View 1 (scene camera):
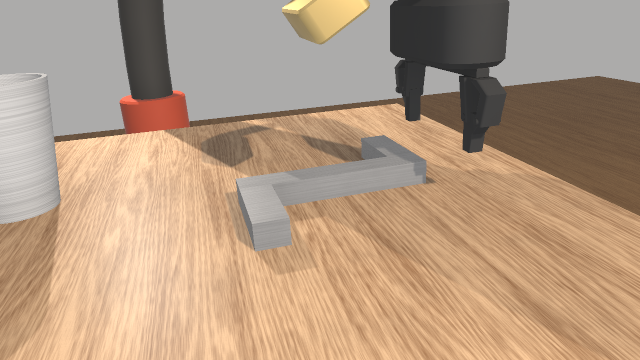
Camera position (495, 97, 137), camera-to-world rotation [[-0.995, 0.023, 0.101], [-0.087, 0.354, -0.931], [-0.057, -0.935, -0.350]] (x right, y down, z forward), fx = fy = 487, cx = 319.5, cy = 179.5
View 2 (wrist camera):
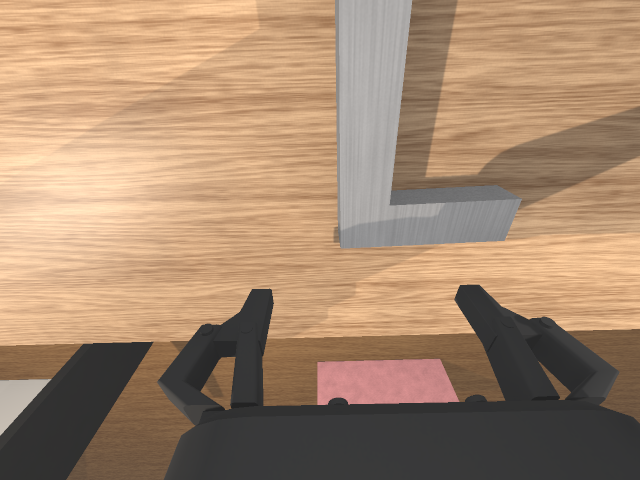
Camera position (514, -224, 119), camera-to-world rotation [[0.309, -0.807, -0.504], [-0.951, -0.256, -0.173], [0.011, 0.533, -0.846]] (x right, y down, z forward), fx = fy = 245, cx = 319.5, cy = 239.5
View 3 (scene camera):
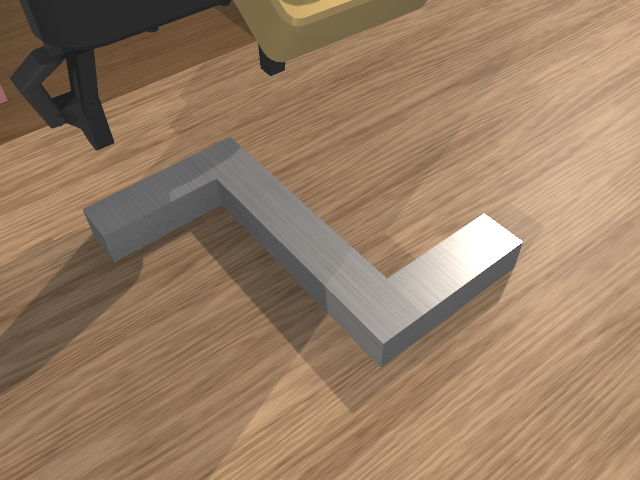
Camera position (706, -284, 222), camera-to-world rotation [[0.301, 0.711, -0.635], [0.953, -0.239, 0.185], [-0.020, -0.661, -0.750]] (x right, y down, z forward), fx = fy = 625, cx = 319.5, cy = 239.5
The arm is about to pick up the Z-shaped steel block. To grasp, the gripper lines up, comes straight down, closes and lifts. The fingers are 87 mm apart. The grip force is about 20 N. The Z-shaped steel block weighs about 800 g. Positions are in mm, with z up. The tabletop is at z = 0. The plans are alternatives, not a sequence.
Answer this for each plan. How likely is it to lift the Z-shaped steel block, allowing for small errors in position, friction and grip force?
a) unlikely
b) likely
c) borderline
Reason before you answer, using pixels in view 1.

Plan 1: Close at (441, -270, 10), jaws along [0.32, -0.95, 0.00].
Open fingertips: (414, 149) and (466, 182)
Their height above the table: 10 mm
Way in: clear.
Between the pads: nothing. They close 10 mm to the side of it.
Answer: a

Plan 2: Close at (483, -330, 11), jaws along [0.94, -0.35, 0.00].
Open fingertips: (337, 139) and (429, 146)
Their height above the table: 11 mm
Way in: clear.
The fingers overlap it by 7 mm from their tips.
They meet a corner or a slope.
That's too steep for friction to hold.
Answer: a

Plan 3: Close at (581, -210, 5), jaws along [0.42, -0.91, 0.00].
Open fingertips: (235, 184) and (260, 228)
Their height above the table: 5 mm
Way in: a finger hits the Z-shaped steel block at (250, 212).
Answer: a

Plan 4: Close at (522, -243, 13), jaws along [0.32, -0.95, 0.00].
Open fingertips: (319, 158) and (350, 196)
Their height above the table: 13 mm
Way in: clear.
The fingers overlap it by 5 mm from their tips.
Width at the pads: 22 mm
Once gripped, the pads press on it head-on.
Weight: about 800 g
Center of mass: (333, 180), 1 mm horizontally from the middle of where it's gripped
The pads can hold that.
Answer: b

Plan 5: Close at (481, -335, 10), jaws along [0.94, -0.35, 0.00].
Open fingertips: (339, 138) and (430, 145)
Their height above the table: 10 mm
Way in: clear.
The fingers overlap it by 8 mm from their tips.
They meet a corner or a slope.
That's too steep for friction to hold.
Answer: a

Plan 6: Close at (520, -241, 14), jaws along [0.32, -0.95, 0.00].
Open fingertips: (320, 157) and (352, 195)
Their height above the table: 14 mm
Way in: clear.
The fingers overlap it by 4 mm from their tips.
Width at the pads: 22 mm
Once gripped, the pads press on it head-on.
Weight: about 800 g
Center of mass: (333, 180), 2 mm horizontally from the middle of where it's gripped
The pads can hold that.
Answer: b

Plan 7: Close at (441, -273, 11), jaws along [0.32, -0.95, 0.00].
Open fingertips: (414, 147) and (465, 180)
Their height above the table: 11 mm
Way in: clear.
Between the pads: nothing. They close 11 mm to the side of it.
Answer: a

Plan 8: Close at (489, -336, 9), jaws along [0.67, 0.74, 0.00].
Open fingertips: (342, 154) and (404, 132)
Their height above the table: 9 mm
Way in: clear.
The fingers overlap it by 9 mm from their tips.
They only catch its edge, so the first finger pushes it aside.
Answer: a
